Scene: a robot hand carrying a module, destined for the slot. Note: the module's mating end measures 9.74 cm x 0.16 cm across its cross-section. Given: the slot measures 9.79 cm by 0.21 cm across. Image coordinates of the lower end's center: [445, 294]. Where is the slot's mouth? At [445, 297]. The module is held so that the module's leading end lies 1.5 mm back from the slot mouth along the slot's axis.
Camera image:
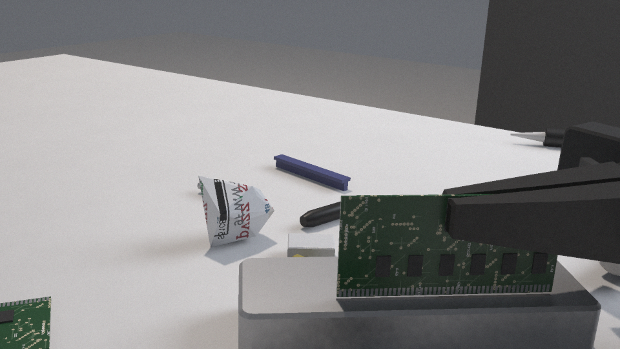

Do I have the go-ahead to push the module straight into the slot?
Yes. It's lined up and straight, so guide it straight in.
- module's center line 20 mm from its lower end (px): [449, 253]
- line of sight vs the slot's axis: 60.9°
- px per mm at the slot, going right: 2.3
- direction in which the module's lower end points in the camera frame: [-0.03, 0.94, 0.33]
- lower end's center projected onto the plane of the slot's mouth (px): [445, 297]
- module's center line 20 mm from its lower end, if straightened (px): [450, 253]
